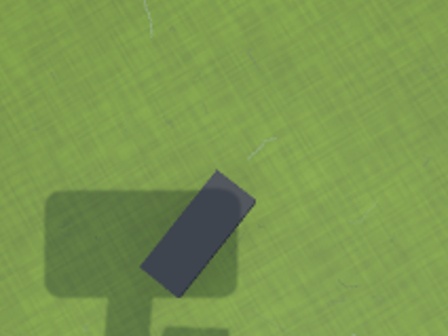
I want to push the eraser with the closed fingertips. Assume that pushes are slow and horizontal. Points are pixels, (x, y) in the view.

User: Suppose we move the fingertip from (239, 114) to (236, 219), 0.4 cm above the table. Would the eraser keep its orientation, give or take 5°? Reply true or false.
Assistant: false

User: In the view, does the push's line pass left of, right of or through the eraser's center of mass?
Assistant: Right of it
